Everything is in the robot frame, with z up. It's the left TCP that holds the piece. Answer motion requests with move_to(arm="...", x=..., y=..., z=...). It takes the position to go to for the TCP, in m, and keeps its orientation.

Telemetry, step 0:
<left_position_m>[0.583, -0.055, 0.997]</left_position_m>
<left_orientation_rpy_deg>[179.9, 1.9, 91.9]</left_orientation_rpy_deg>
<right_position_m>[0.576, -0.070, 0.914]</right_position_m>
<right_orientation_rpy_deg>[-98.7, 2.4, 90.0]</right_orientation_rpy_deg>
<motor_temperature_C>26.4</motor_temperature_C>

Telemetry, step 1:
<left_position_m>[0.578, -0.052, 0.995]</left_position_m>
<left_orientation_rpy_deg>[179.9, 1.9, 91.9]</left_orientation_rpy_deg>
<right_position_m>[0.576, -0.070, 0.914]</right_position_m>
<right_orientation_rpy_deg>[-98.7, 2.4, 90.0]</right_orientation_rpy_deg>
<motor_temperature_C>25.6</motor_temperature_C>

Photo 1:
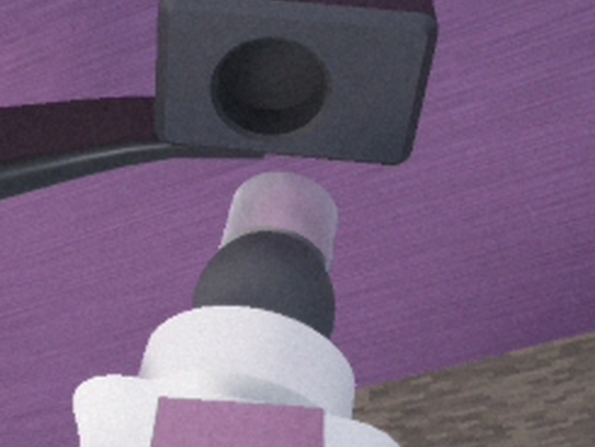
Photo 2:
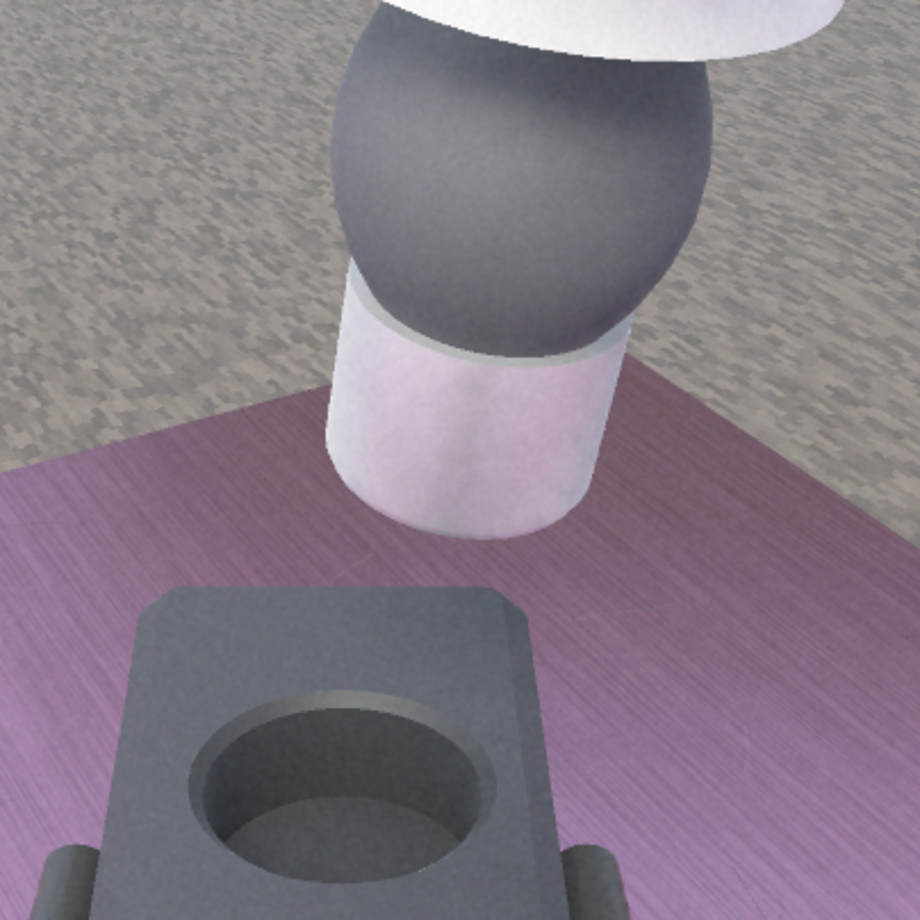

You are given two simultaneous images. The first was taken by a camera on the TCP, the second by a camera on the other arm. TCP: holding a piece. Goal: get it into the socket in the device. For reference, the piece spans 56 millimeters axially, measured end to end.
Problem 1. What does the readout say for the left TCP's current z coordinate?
0.995 m
